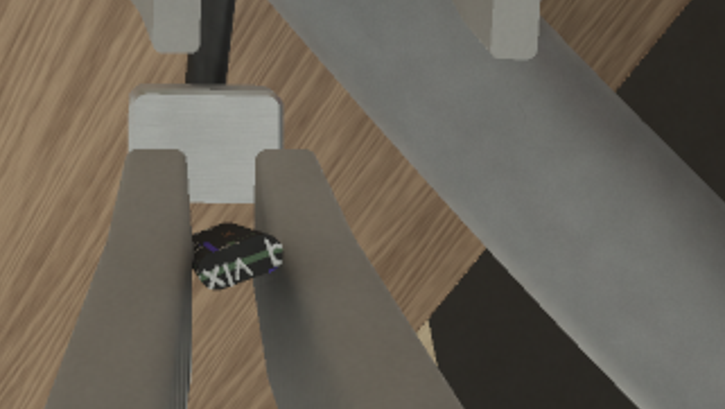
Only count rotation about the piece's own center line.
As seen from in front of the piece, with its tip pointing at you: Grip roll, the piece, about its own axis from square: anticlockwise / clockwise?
Clockwise
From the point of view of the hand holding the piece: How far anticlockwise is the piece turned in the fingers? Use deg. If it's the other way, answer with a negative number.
19.5
